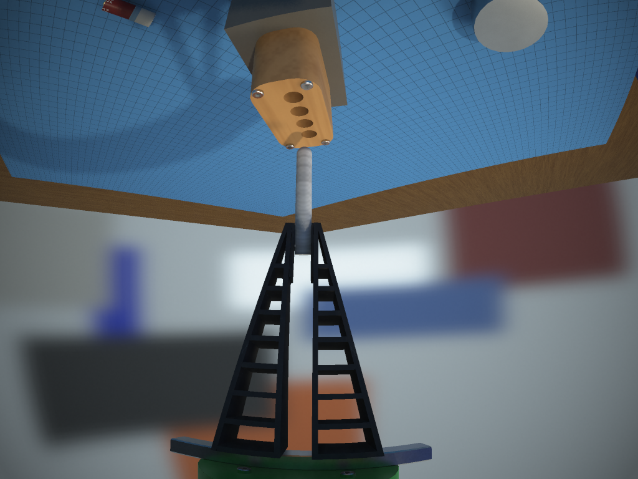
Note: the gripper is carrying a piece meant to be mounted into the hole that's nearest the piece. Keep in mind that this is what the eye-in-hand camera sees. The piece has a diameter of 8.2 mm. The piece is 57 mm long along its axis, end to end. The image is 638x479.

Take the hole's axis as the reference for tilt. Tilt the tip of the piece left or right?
Left
